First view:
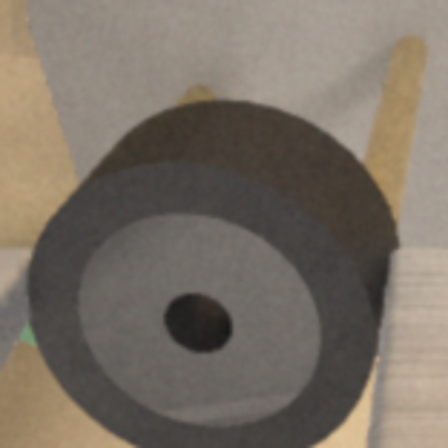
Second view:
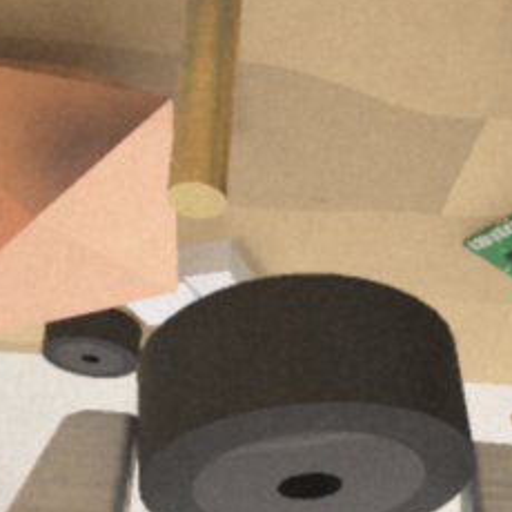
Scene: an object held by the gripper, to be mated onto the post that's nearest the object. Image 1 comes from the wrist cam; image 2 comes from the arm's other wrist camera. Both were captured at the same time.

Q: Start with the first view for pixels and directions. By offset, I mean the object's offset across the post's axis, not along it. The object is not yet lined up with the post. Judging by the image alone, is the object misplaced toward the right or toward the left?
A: Toward the left

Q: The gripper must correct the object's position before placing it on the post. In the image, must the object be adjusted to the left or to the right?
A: To the right

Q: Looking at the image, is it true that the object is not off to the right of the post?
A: Yes

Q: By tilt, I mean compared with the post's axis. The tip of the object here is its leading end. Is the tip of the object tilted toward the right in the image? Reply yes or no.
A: yes

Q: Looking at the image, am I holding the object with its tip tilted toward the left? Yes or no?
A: No

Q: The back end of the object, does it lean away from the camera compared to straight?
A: Yes

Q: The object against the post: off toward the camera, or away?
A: toward the camera

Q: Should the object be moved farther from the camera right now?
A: Yes
